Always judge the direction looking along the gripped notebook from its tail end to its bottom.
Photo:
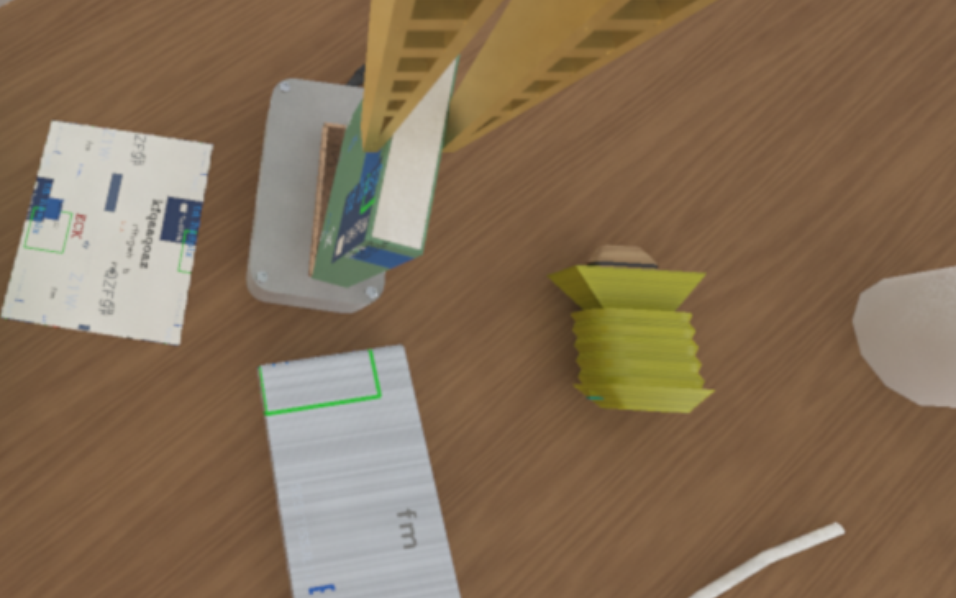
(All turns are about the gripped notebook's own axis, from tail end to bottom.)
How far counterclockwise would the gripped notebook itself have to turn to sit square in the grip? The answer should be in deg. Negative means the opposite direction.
16
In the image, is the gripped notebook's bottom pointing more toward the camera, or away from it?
Away
